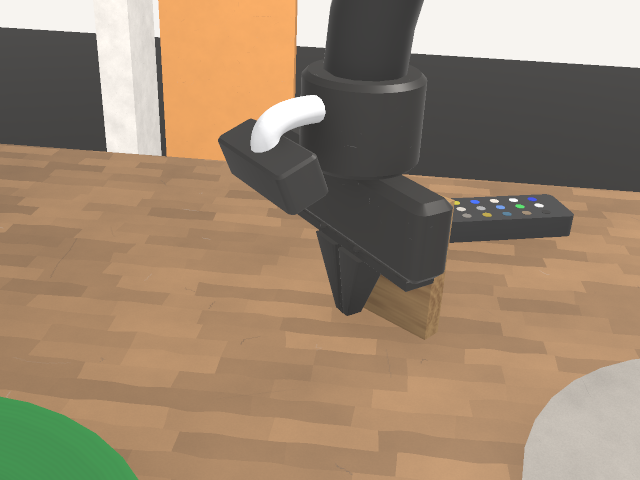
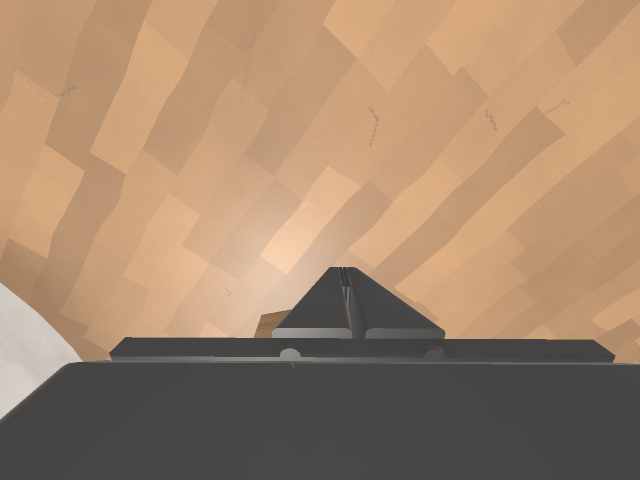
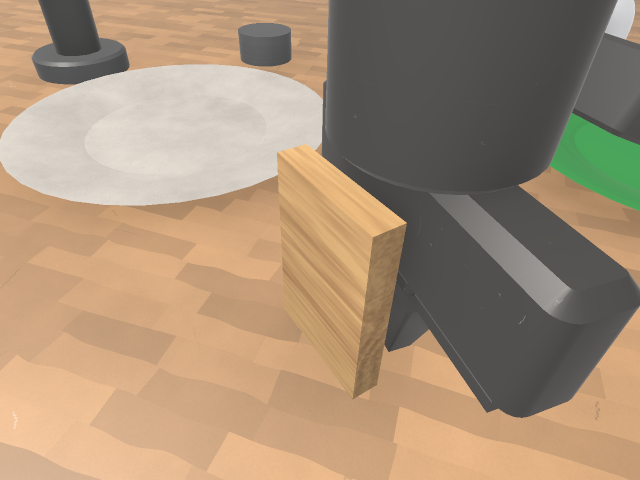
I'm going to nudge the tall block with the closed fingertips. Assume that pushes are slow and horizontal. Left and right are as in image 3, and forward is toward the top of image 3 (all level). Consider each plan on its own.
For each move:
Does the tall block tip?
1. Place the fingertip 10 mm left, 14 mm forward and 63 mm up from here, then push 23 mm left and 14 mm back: Yes.
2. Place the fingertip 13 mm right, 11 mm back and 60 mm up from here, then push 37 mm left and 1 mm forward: Yes.
